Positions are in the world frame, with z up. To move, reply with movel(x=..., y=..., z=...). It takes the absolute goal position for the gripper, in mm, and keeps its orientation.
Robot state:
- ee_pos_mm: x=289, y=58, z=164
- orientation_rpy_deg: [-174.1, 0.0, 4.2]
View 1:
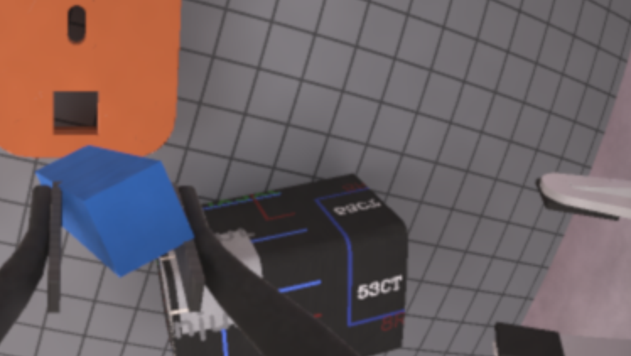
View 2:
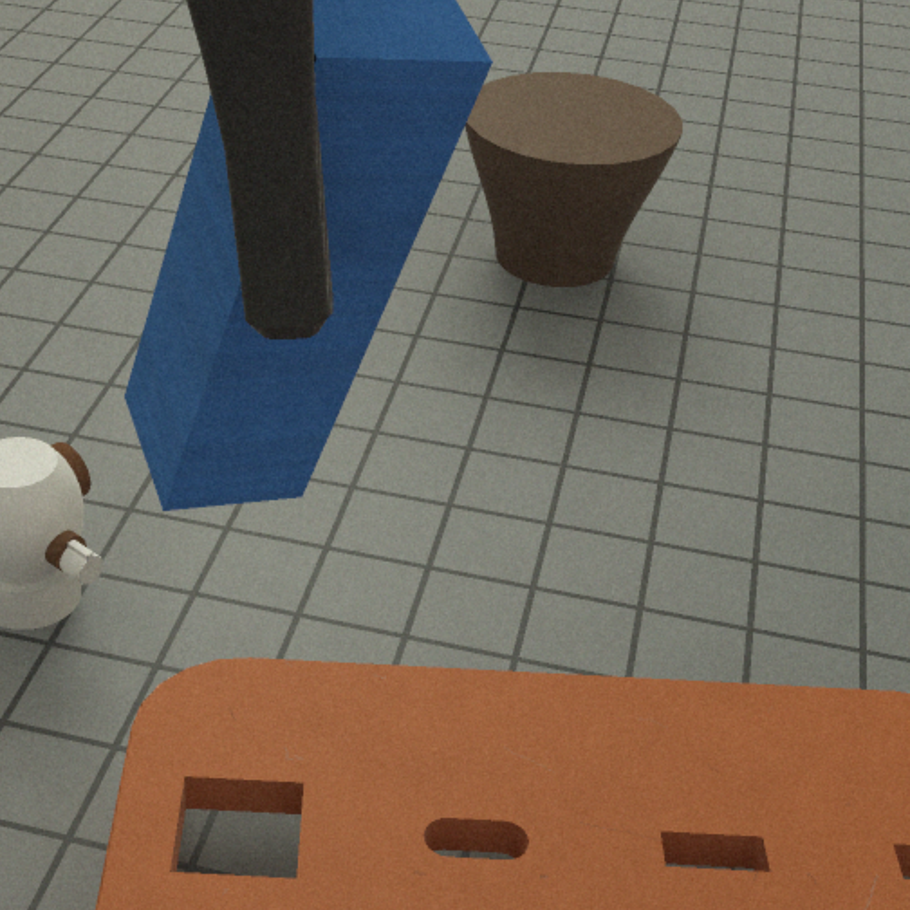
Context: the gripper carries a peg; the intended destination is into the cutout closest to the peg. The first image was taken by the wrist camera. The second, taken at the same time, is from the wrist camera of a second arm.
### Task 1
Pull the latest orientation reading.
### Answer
[-174.1, 0.0, 4.2]
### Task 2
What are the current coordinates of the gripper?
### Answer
x=289, y=58, z=164
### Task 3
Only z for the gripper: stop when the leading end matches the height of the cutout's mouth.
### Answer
movel(x=289, y=58, z=103)
